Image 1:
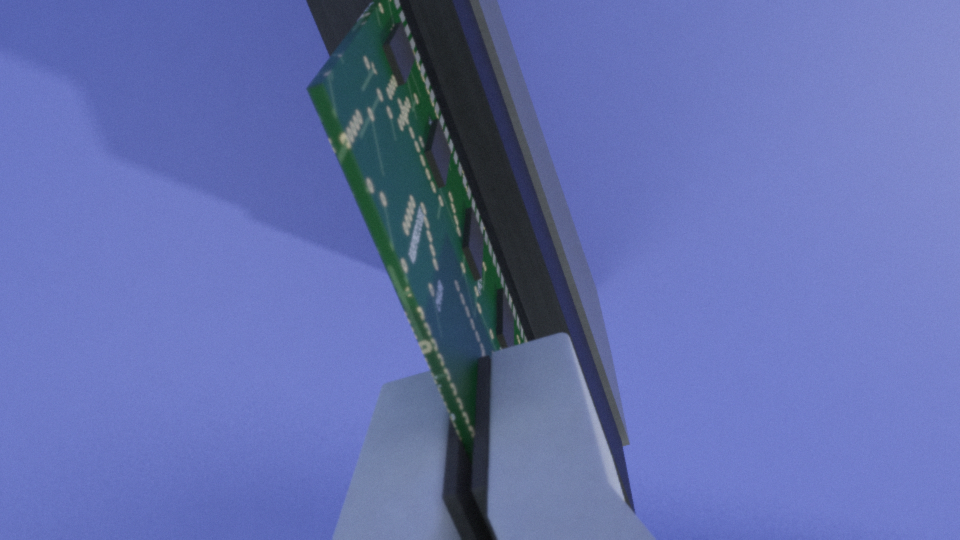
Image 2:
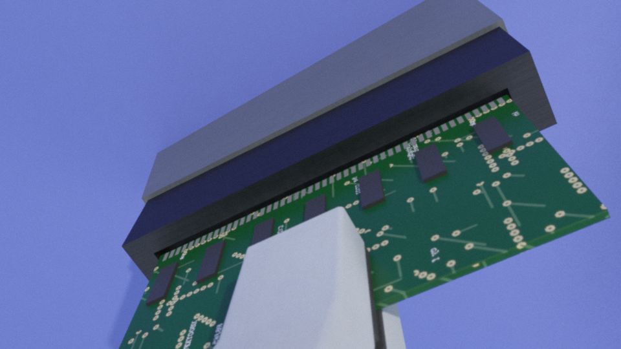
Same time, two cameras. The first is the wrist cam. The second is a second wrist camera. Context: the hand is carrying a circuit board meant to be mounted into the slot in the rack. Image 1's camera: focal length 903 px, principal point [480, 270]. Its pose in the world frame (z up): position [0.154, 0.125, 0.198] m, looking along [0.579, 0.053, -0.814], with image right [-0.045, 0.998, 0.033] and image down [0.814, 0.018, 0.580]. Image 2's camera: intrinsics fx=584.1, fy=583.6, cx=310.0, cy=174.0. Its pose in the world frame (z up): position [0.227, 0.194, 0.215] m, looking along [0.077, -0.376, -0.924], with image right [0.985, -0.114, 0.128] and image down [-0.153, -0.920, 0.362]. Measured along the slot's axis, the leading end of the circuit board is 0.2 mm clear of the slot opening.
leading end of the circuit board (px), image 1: [499, 280]
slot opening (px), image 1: [499, 277]
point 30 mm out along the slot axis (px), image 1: [498, 377]
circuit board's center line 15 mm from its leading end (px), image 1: [498, 325]
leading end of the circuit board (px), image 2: [322, 183]
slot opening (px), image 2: [320, 183]
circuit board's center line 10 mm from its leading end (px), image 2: [321, 202]
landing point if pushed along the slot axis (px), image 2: [322, 183]
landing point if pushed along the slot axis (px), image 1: [499, 279]

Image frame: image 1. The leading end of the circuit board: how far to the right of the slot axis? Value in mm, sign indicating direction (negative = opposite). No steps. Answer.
0.0

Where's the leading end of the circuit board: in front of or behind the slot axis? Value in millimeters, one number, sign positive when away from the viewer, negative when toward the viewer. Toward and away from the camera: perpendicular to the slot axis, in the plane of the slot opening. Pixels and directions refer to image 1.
0.5

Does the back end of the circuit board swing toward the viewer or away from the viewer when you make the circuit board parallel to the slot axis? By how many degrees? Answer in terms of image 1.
0°
